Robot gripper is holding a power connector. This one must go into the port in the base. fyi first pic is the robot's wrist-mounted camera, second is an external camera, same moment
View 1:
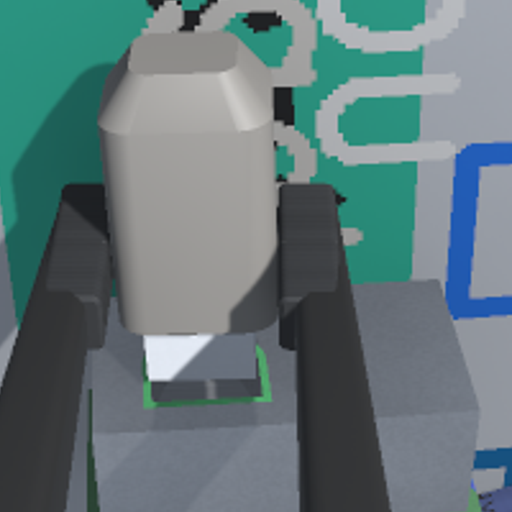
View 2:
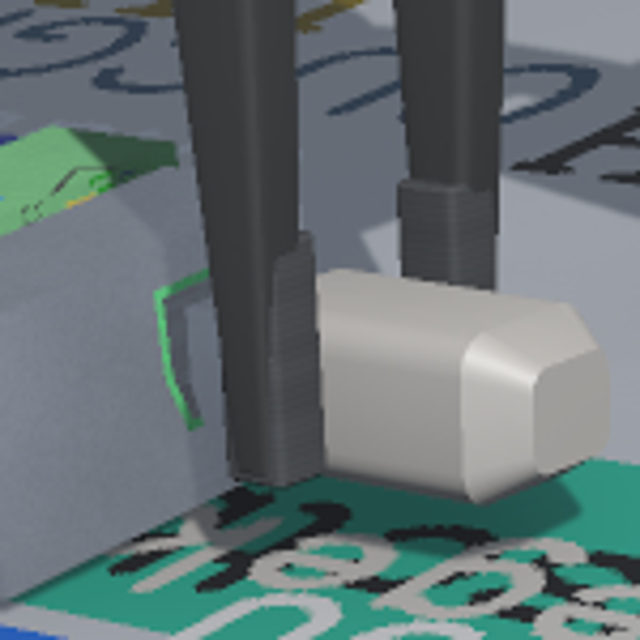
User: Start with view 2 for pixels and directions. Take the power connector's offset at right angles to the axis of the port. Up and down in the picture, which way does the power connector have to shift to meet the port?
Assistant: Up
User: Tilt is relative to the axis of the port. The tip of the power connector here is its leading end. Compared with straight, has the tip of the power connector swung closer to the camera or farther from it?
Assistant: closer
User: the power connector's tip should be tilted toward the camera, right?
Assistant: no
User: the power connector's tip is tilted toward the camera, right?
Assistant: yes
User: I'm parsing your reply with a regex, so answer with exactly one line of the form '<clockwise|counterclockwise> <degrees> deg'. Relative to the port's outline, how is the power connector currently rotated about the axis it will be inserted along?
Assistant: clockwise 5 deg
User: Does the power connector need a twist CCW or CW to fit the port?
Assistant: It needs a 5° twist CCW.
